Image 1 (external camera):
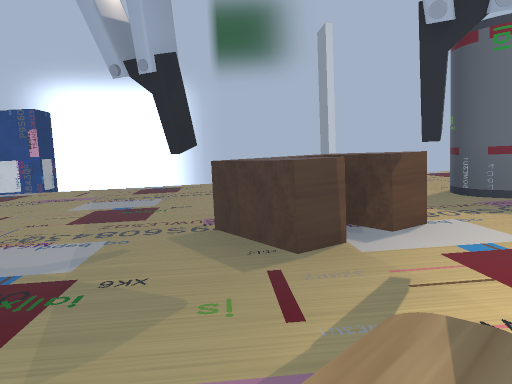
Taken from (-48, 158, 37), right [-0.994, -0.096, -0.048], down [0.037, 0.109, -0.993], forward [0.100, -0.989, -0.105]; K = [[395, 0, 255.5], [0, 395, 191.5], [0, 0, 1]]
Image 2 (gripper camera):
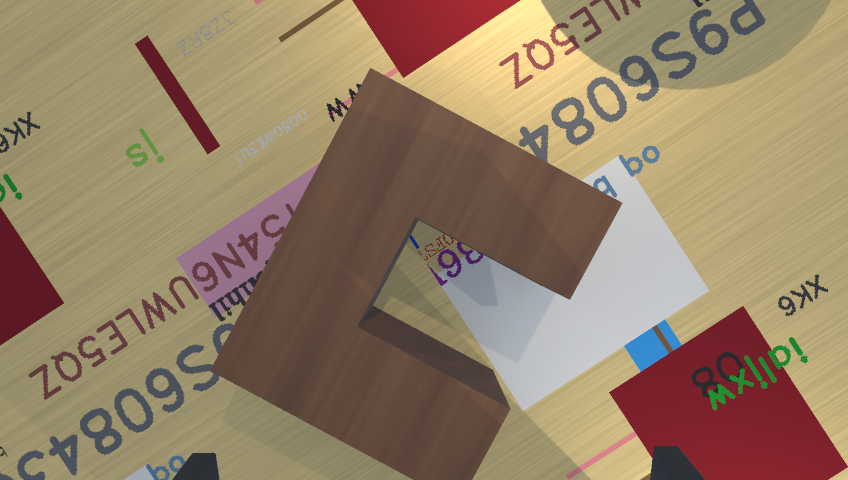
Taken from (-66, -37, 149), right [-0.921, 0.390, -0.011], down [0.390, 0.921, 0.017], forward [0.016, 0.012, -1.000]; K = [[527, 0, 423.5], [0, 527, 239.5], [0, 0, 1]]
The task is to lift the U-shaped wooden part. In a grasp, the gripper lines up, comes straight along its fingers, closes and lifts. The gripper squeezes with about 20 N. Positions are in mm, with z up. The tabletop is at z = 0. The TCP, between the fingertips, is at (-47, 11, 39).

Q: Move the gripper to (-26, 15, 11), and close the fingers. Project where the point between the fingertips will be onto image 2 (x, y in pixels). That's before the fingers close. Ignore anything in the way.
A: (365, 468)

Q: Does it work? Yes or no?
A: No
